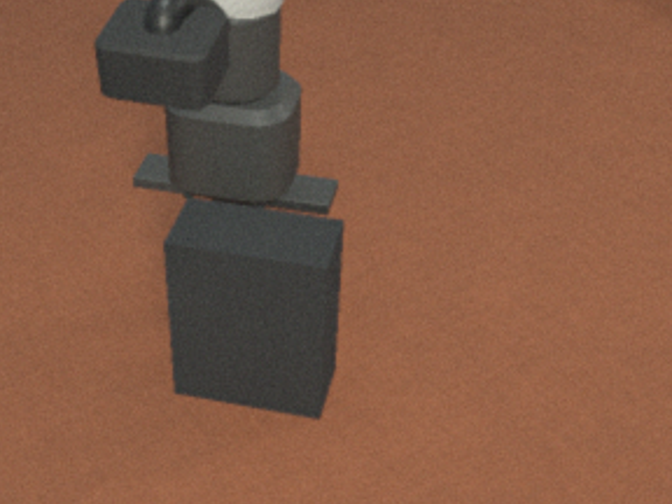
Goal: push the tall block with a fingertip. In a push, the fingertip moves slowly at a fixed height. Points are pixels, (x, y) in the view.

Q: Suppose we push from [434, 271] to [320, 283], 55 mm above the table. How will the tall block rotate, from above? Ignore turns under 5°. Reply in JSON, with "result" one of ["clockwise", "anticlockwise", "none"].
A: {"result": "none"}

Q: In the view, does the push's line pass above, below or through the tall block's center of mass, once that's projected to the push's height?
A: Through it

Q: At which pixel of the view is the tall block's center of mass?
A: [255, 310]
